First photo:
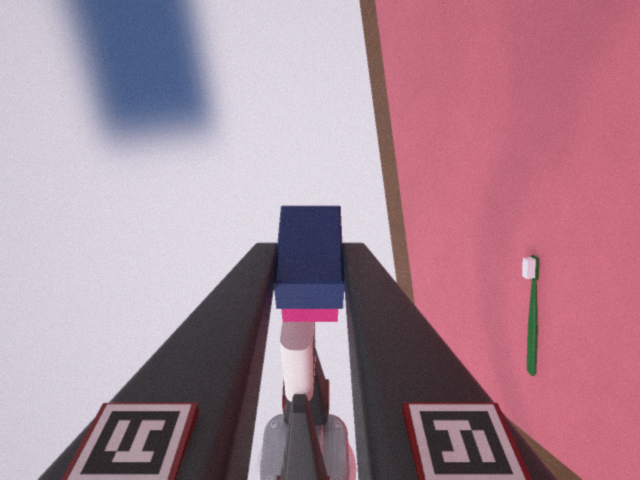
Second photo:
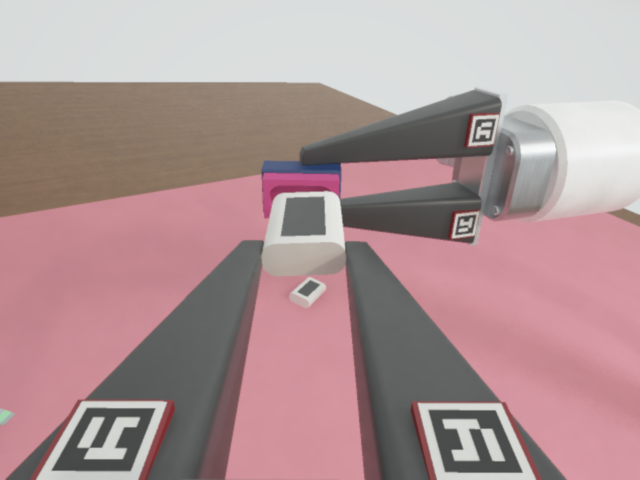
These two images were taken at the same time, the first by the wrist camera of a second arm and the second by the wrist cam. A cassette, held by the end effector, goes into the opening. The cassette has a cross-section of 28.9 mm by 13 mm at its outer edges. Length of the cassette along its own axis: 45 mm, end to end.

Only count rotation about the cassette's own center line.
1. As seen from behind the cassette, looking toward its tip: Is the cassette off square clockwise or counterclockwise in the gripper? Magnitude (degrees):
3° counterclockwise
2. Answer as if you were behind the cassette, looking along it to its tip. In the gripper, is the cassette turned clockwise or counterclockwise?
Counterclockwise
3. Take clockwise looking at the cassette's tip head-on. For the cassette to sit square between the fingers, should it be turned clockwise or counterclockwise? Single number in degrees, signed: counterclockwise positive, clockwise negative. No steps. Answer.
+3
